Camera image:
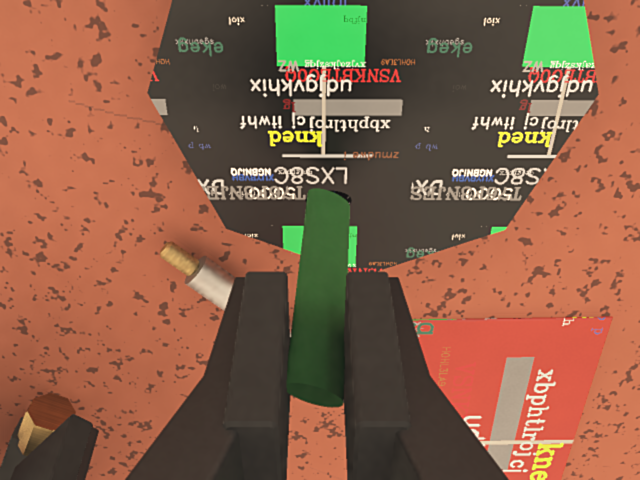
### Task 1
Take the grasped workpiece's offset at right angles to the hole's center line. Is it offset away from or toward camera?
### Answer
Toward
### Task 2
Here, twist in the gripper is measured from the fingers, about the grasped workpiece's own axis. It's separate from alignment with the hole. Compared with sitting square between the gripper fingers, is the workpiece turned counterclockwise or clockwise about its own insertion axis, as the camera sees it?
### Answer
Clockwise
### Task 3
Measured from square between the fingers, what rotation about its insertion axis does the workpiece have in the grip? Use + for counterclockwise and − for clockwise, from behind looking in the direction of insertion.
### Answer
-27.0°
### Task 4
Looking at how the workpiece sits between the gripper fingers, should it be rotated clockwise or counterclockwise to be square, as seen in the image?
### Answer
Counterclockwise
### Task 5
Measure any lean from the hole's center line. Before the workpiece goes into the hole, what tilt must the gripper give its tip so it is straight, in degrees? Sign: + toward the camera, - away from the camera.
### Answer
-8.6°
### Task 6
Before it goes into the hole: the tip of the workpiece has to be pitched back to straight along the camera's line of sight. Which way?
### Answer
Away from the lens
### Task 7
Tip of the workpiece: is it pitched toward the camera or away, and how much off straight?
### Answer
Toward, 8.6°
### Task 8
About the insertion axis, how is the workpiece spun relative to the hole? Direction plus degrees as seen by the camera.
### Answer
CW 27.1°
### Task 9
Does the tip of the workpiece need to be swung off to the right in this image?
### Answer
No.
